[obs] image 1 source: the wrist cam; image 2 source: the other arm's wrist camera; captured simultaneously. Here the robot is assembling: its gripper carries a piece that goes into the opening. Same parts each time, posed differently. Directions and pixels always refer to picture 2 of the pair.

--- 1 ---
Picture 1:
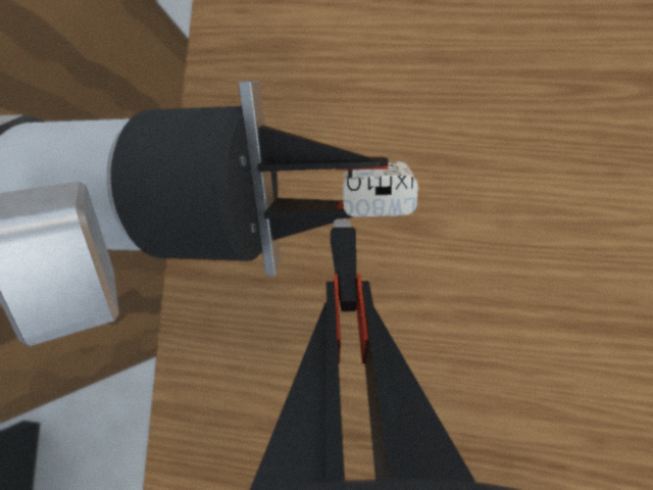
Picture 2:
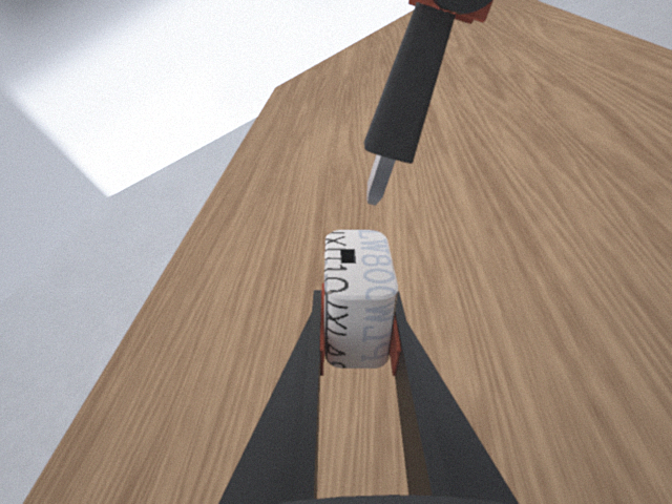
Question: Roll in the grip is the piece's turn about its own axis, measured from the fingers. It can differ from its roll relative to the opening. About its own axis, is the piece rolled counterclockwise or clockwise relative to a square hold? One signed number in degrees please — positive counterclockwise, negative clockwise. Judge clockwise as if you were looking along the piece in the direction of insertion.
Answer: 0

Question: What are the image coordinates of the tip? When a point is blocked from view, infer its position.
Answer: [371, 201]

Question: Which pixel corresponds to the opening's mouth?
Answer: [348, 255]

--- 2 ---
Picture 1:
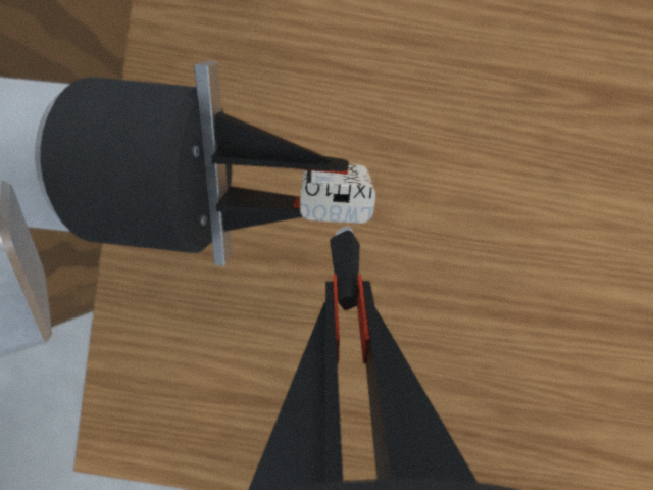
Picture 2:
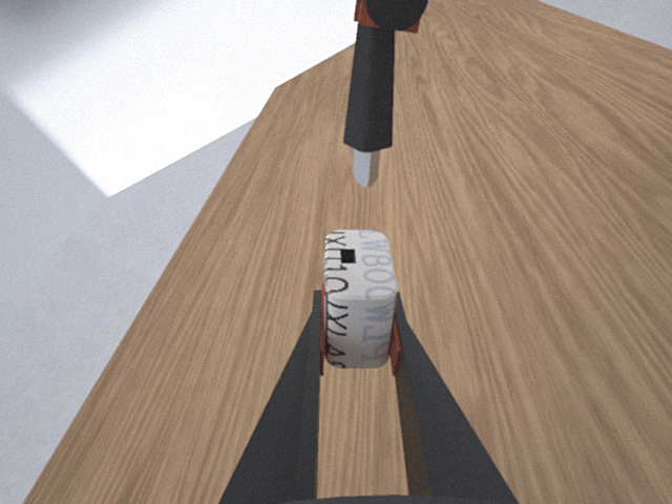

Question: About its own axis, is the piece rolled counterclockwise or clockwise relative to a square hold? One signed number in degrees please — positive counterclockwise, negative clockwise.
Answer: +31

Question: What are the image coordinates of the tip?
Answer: [364, 184]

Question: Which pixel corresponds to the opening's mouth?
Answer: [348, 255]

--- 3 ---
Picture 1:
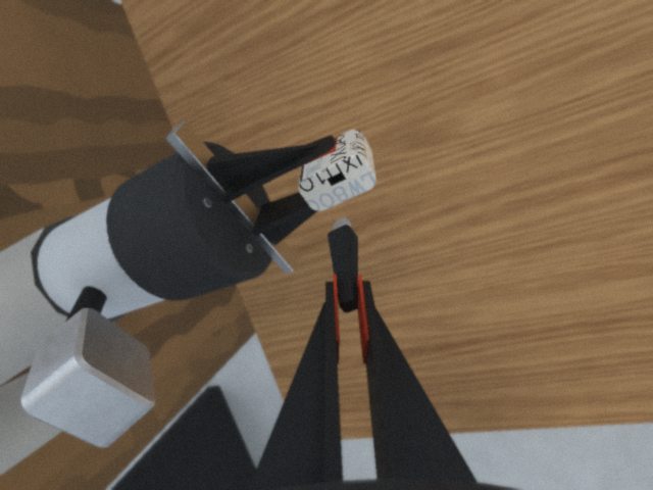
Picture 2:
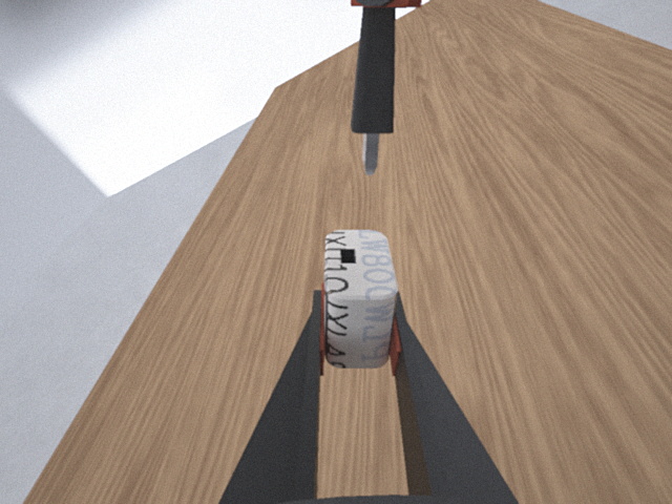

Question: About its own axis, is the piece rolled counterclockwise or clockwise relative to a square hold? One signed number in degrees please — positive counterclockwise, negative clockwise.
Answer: +31

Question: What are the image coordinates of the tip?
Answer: [368, 172]

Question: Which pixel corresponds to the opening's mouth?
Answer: [348, 255]

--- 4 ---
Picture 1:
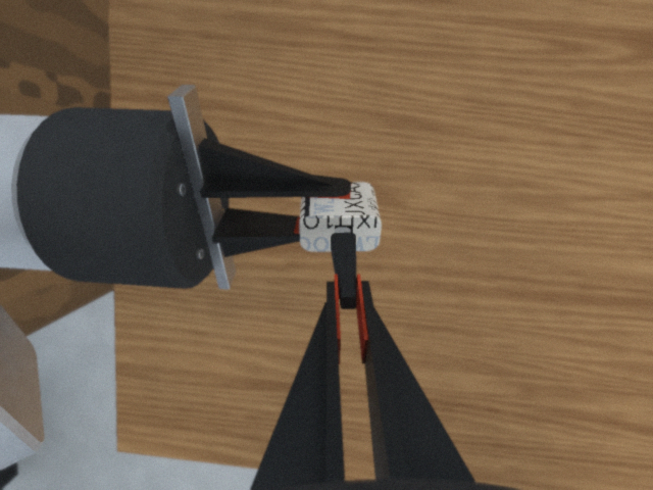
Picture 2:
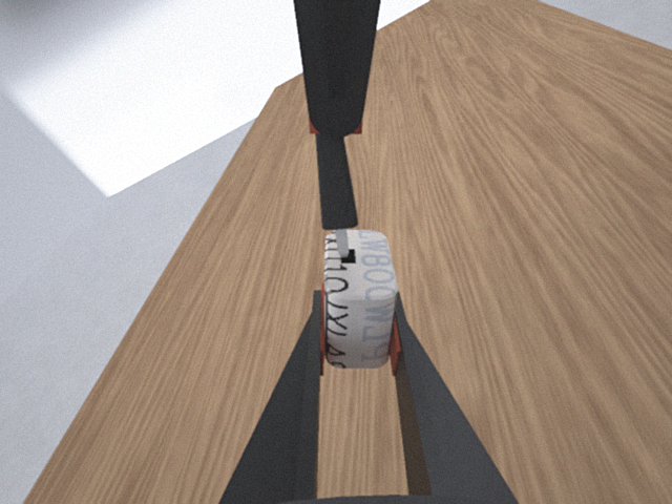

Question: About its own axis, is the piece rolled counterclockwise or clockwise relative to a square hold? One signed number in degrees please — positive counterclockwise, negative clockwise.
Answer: 0

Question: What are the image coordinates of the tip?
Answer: [344, 253]

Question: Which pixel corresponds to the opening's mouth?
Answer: [348, 255]

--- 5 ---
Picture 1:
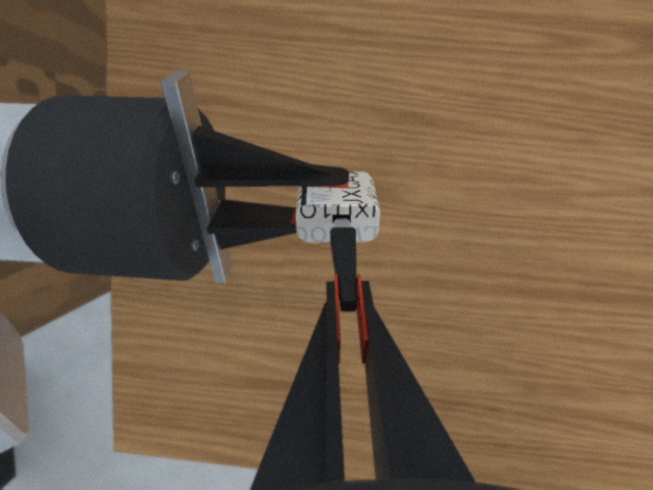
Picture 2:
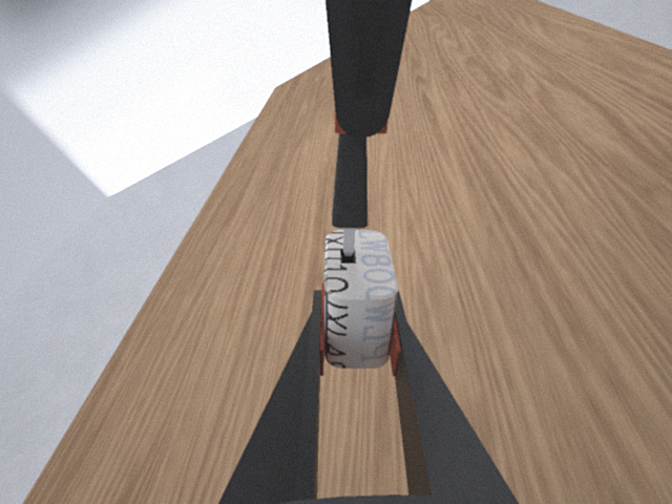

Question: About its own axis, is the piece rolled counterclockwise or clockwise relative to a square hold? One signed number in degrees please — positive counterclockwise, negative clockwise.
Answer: 0

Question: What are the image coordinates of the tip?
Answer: [348, 252]

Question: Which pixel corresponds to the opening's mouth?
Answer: [348, 255]
